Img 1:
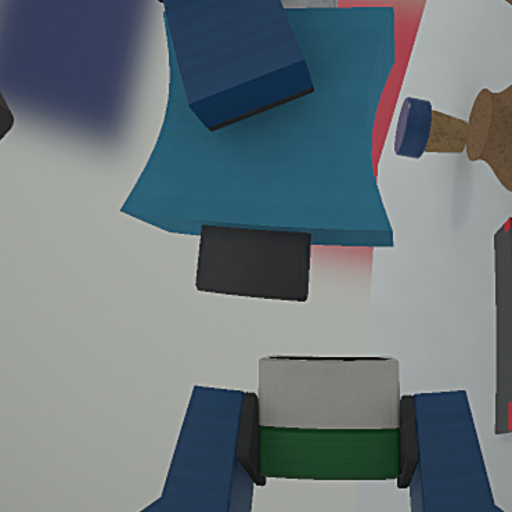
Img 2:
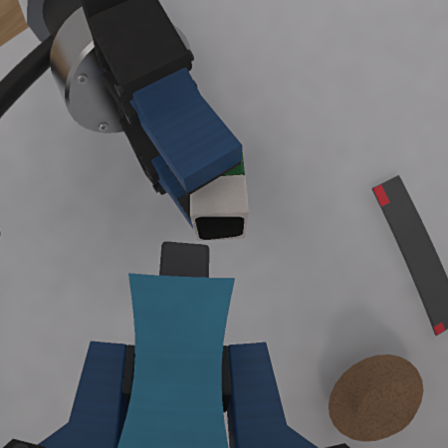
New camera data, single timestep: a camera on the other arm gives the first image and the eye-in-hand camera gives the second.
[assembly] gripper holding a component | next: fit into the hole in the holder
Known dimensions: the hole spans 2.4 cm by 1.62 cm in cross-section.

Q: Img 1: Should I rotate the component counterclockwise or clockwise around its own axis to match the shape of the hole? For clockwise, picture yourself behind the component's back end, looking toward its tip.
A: counterclockwise

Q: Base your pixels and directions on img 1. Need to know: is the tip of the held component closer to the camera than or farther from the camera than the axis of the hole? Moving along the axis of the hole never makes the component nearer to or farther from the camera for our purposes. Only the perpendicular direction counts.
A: closer

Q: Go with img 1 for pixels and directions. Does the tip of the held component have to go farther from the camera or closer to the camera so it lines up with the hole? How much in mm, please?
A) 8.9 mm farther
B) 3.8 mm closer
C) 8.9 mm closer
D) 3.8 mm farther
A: A

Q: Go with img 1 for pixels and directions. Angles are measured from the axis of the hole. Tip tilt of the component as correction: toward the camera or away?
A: As correction, the tip should be tilted 3° toward the camera.

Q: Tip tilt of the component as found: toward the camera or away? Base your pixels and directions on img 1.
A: As found, the tip is tilted 3° away from the camera.

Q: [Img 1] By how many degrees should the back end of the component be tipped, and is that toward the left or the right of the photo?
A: 2°, toward the left.

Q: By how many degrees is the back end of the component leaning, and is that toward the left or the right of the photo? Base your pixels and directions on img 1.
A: 2°, toward the right.
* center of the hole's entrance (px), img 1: x=330, y=358
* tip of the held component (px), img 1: x=256, y=297
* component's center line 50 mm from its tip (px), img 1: x=279, y=65
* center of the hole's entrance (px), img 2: x=220, y=228
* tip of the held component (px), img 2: x=186, y=251
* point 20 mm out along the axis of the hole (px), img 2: x=223, y=283
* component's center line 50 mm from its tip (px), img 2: x=179, y=414
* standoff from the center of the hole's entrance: 12.0 mm
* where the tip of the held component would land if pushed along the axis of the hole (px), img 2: x=186, y=215
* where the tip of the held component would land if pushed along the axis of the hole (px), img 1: x=254, y=358
